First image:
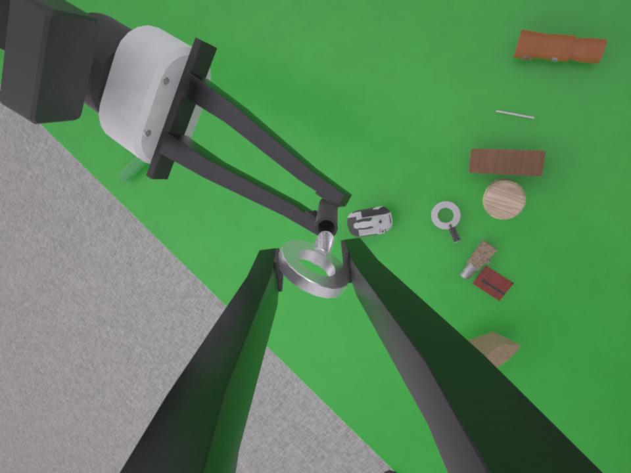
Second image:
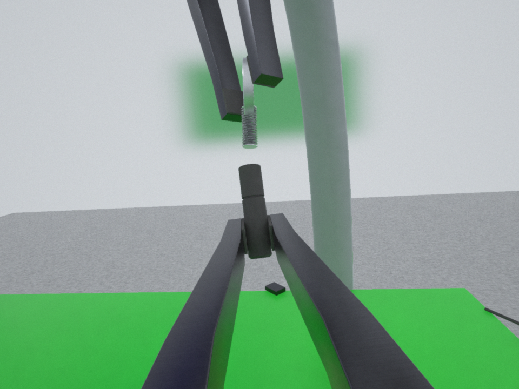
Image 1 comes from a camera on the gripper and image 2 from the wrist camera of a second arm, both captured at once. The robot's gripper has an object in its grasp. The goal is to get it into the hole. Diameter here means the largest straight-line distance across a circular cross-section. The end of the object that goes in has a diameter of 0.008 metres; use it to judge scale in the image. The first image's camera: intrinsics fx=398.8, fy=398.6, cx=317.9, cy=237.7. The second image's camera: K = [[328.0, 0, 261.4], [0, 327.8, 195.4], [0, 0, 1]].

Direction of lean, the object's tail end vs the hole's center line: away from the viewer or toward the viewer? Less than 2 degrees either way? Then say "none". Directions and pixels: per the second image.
toward
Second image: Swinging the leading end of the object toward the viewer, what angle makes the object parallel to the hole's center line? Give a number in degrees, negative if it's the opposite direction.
5
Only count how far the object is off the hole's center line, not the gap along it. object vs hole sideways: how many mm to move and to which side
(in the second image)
1.5 mm, left
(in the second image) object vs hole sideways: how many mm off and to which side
1.5 mm, right
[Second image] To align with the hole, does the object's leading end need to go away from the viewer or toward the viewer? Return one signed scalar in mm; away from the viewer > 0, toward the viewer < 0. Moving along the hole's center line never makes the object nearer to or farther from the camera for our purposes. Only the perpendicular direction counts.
-0.9
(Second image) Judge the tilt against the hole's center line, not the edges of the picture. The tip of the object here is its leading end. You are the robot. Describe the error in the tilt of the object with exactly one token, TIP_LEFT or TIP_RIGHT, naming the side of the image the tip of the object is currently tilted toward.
TIP_LEFT
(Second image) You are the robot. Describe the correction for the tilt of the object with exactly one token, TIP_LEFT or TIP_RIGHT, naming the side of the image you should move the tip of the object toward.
TIP_RIGHT
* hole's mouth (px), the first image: (326, 228)
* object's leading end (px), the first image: (325, 238)
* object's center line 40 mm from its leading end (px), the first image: (309, 279)
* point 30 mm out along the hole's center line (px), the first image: (324, 250)
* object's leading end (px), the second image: (250, 147)
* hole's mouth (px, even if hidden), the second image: (249, 166)
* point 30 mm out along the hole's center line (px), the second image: (242, 110)
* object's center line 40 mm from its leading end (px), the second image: (248, 70)
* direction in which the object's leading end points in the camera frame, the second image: [0.03, 1.00, -0.09]
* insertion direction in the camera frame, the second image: [0.12, 0.98, -0.18]
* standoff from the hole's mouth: 10.3 mm
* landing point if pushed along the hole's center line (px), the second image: (252, 167)
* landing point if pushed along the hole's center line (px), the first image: (326, 231)
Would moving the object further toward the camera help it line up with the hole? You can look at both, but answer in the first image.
Yes
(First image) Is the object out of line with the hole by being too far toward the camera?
No
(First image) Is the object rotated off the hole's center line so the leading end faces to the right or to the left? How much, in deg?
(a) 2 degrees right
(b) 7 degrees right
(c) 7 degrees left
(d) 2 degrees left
b
